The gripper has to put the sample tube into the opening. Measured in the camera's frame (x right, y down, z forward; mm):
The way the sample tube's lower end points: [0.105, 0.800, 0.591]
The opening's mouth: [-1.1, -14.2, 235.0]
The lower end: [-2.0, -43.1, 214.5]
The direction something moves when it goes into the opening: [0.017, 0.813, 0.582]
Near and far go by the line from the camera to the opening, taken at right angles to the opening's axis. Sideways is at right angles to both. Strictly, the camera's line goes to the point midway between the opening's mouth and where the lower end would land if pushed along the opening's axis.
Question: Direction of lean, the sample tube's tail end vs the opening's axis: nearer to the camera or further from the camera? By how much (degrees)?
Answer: nearer, 1°
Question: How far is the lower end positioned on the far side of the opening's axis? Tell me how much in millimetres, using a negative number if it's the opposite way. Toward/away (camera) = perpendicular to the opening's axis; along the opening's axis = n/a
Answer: 0
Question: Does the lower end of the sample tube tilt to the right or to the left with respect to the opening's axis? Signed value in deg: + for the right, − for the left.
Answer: 5
